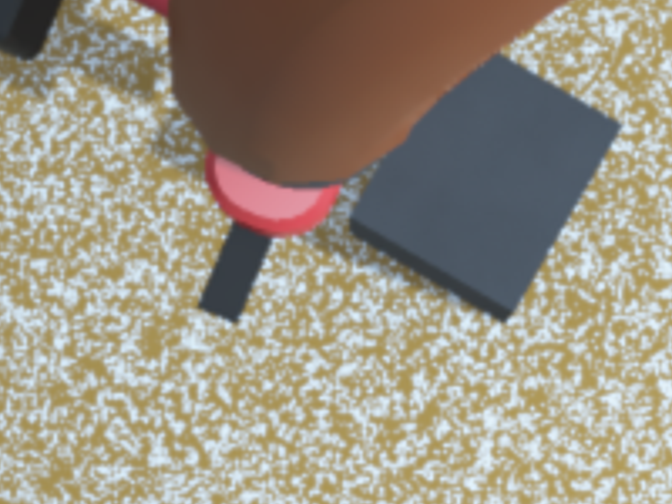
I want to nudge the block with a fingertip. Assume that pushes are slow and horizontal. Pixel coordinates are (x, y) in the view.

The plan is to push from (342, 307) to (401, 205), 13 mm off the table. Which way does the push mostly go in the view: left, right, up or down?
up

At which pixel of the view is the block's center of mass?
(482, 181)

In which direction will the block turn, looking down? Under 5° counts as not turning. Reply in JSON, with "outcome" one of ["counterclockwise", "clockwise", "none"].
{"outcome": "clockwise"}
